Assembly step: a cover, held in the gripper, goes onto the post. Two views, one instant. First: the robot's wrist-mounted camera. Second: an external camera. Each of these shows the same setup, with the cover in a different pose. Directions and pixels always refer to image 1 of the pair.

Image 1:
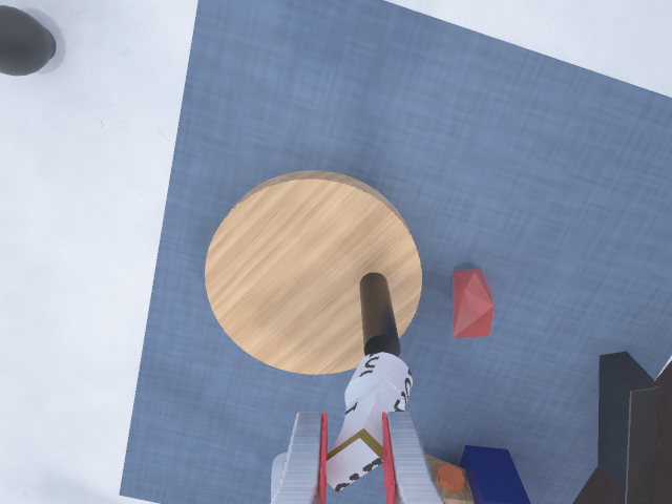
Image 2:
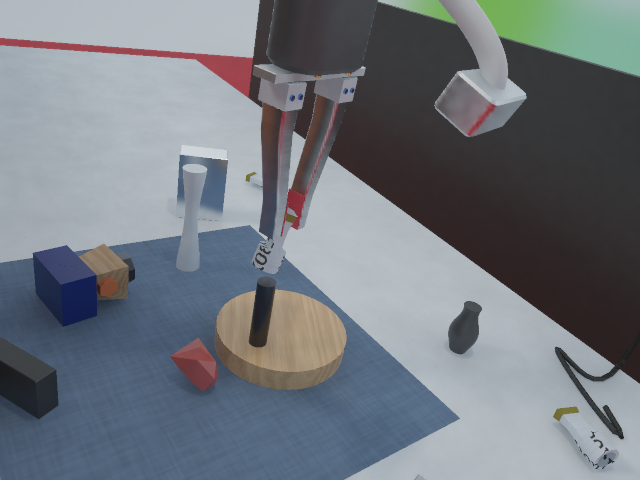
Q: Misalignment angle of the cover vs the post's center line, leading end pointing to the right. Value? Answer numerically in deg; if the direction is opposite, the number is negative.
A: +17
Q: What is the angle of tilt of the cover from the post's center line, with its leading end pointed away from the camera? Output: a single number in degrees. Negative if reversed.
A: +7
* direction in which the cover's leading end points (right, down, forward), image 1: [0.30, -0.29, 0.91]

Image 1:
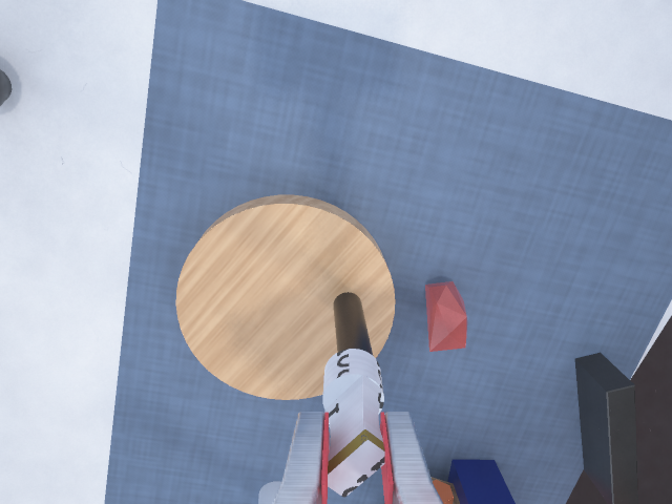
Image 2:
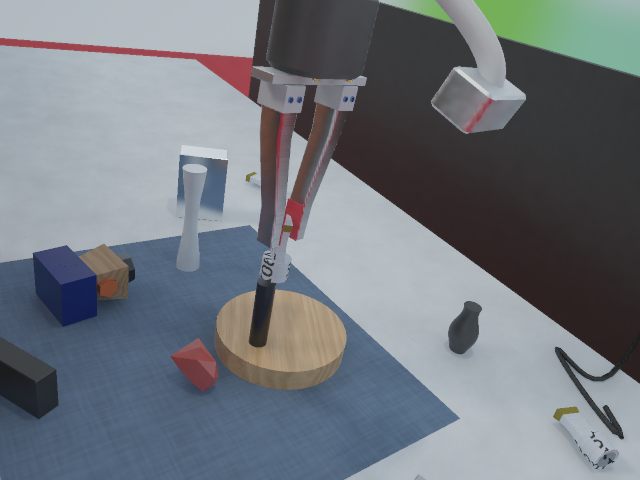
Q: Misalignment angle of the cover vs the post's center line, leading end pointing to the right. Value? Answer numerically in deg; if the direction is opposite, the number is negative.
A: +3
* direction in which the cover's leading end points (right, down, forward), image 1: [0.00, -0.34, 0.94]

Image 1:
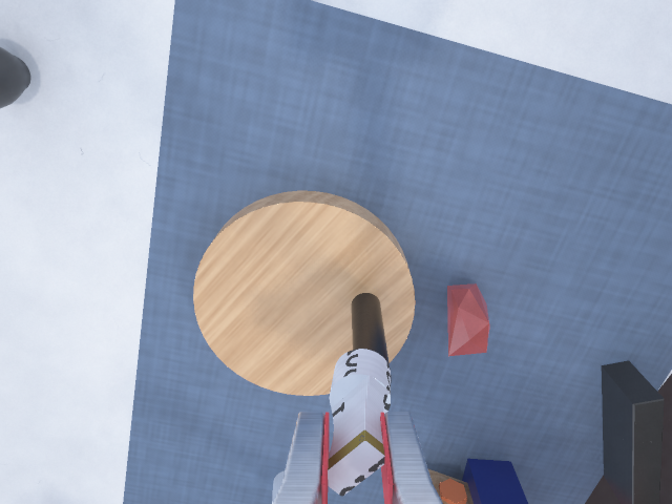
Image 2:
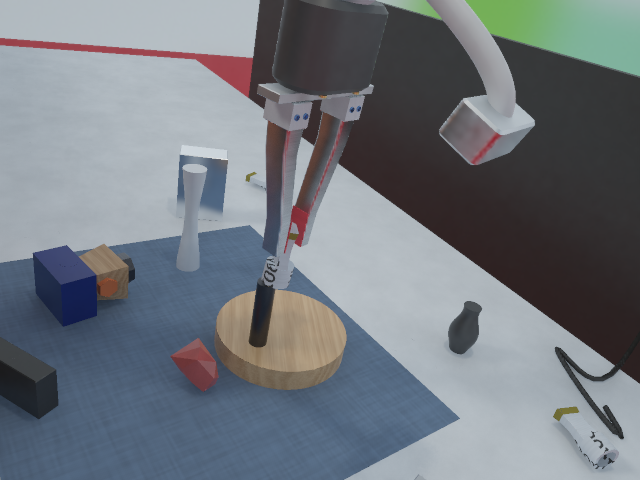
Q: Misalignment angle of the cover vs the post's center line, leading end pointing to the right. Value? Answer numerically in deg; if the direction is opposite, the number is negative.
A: +5
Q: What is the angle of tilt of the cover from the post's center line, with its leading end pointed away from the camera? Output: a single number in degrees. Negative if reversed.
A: +4
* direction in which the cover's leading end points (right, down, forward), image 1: [0.10, -0.34, 0.94]

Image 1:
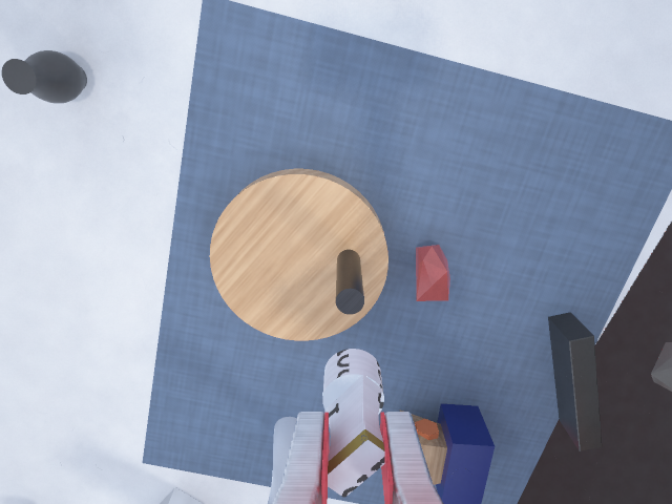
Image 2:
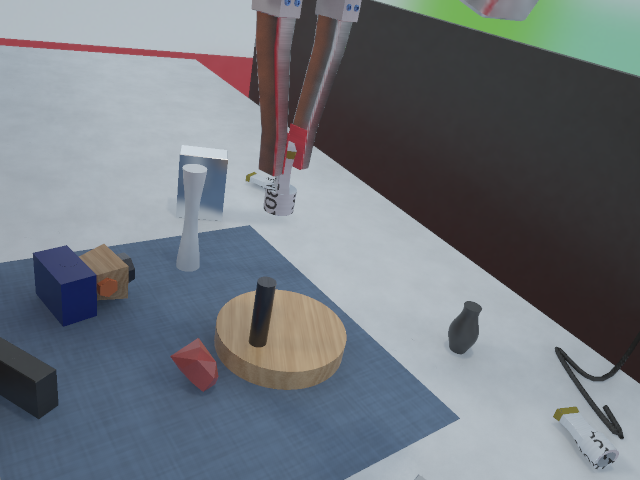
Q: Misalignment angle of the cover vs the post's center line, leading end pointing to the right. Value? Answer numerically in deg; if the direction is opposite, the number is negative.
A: 0
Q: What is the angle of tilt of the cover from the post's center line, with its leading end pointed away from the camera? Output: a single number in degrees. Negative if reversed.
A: 0
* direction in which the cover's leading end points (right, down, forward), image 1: [0.00, -0.34, 0.94]

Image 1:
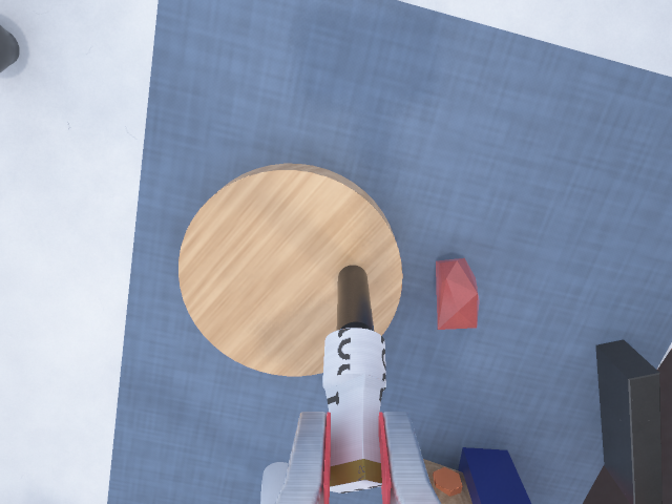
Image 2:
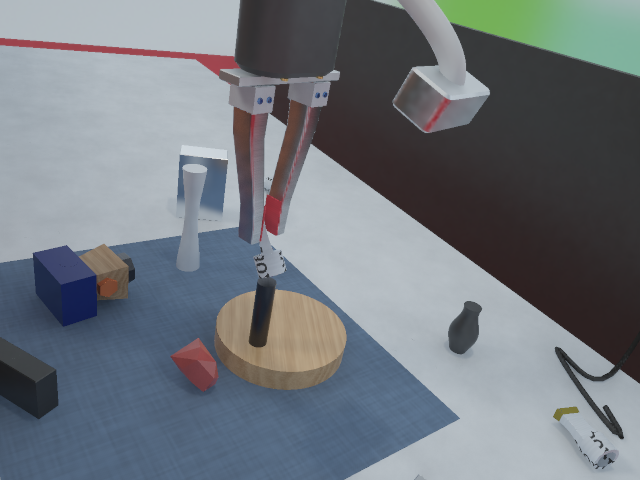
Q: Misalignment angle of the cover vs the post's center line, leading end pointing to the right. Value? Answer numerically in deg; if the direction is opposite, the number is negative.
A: +3
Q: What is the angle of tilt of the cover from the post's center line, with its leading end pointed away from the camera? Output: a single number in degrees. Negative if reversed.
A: -33
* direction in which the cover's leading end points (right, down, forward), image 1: [0.03, -0.80, 0.60]

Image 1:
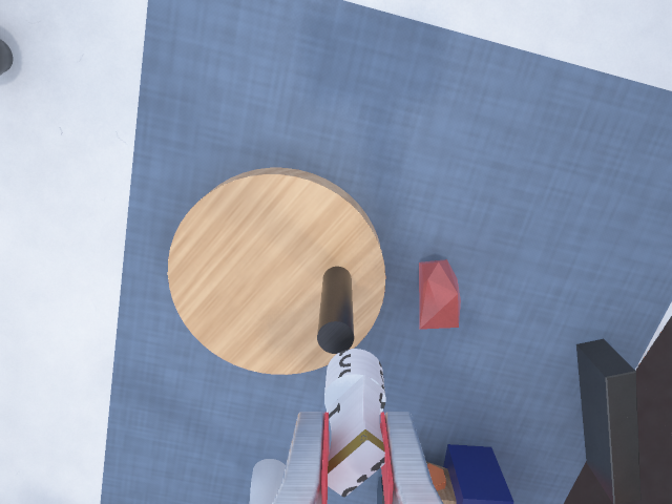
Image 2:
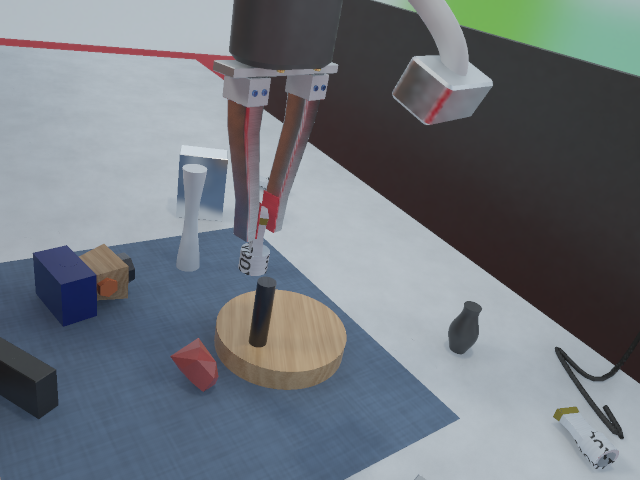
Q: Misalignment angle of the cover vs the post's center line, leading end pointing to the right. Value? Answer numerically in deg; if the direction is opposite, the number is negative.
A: +1
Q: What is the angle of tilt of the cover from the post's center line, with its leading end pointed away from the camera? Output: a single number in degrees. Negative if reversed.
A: 0
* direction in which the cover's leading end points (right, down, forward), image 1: [0.02, -0.34, 0.94]
